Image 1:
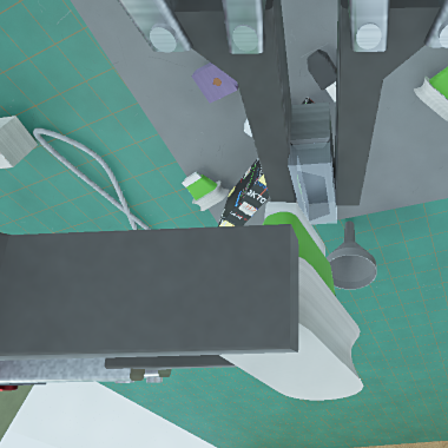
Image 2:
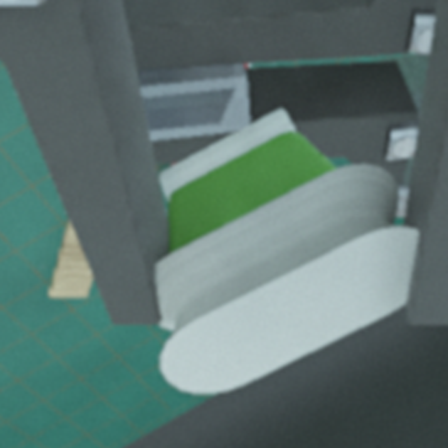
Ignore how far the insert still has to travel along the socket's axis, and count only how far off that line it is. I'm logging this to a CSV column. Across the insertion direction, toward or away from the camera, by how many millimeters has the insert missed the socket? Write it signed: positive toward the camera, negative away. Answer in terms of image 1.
8
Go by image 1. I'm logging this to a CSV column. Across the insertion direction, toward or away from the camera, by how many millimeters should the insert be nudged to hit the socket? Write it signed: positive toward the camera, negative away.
-8
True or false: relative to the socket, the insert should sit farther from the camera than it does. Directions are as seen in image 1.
True
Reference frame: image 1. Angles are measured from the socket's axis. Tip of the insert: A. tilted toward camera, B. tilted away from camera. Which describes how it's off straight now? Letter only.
B
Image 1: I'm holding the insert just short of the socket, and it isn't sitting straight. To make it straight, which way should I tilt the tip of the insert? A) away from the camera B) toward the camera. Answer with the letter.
B
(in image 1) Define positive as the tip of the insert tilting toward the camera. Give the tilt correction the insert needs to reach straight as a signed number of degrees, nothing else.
10
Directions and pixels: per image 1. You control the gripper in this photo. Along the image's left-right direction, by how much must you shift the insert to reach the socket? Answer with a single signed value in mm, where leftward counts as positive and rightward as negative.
-4 mm
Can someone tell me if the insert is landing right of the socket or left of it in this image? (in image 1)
It's landing left of it.
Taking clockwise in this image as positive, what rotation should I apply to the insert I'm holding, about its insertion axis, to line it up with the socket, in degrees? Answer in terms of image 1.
+18°
